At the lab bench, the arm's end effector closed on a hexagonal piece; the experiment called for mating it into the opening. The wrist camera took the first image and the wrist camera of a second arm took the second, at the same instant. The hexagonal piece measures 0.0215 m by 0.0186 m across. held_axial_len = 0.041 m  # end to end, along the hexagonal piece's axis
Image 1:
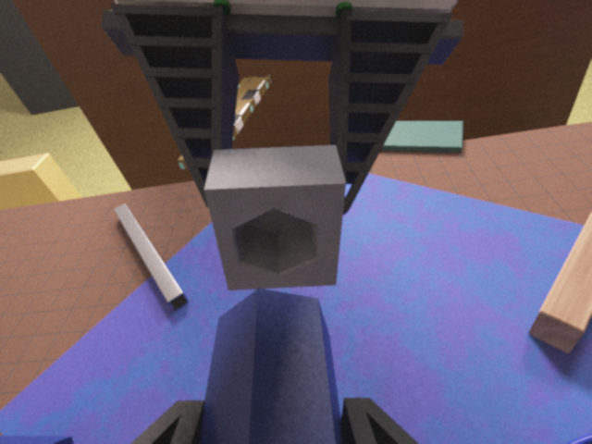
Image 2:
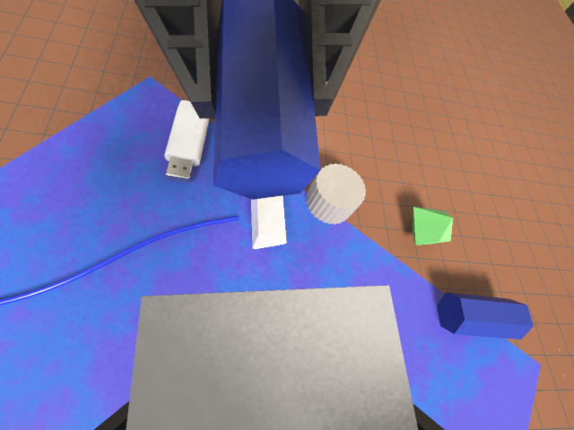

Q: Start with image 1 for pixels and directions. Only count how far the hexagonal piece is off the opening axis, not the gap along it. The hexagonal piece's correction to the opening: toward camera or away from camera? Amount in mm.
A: Away from camera, 3.7 mm.

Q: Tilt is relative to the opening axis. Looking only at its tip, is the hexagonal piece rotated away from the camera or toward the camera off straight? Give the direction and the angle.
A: Away from the camera, 5°

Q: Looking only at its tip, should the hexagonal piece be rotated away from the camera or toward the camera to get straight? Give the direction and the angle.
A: Toward the camera, 5°

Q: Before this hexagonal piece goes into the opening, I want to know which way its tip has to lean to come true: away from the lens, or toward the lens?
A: Toward the lens

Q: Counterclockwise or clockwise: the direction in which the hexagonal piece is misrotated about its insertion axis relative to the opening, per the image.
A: counterclockwise

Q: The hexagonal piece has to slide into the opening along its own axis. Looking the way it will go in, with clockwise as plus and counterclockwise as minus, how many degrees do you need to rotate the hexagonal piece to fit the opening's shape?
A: +13°

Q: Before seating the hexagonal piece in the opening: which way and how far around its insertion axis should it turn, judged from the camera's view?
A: clockwise 13°
